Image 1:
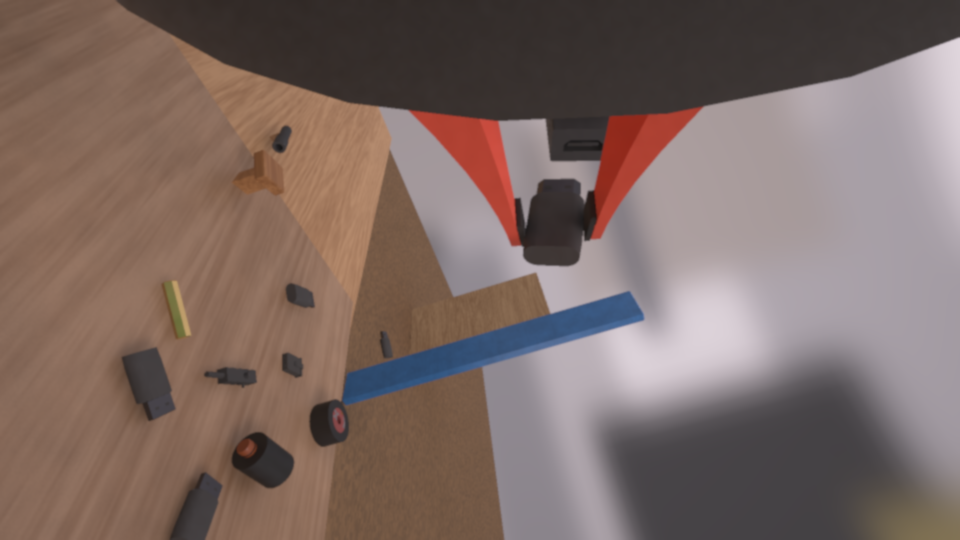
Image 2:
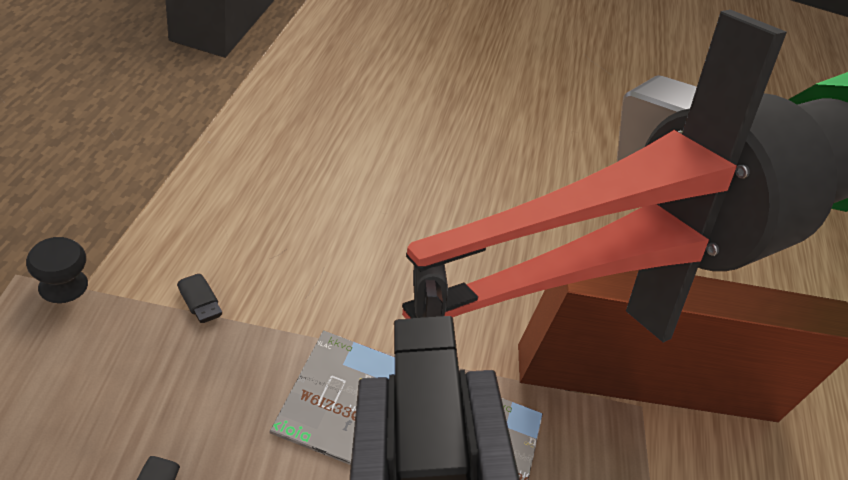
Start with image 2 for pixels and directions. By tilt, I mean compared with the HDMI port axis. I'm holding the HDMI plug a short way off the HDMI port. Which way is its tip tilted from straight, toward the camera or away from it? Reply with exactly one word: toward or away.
toward
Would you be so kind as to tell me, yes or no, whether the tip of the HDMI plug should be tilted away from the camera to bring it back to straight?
Yes
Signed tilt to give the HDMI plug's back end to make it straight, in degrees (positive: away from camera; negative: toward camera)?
-9.0°
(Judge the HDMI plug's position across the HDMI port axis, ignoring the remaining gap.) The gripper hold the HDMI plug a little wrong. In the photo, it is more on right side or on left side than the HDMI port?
Right side
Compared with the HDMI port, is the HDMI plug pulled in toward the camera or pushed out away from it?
Pushed out
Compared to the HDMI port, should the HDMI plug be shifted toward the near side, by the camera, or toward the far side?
Toward the near side, 11 mm.
